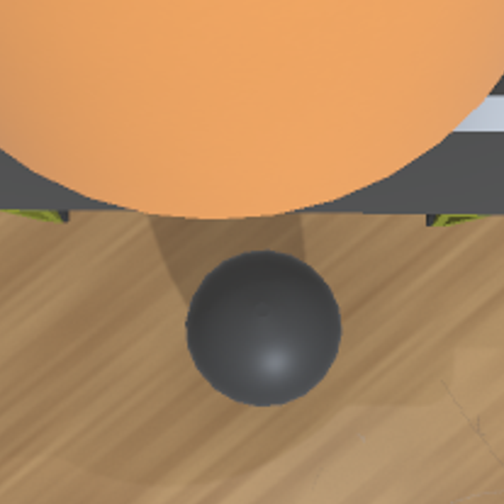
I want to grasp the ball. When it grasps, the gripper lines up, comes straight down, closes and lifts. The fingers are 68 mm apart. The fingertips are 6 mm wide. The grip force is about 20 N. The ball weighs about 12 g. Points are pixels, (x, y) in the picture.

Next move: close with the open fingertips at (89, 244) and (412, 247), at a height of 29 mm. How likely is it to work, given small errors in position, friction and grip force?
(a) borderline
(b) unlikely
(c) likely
b
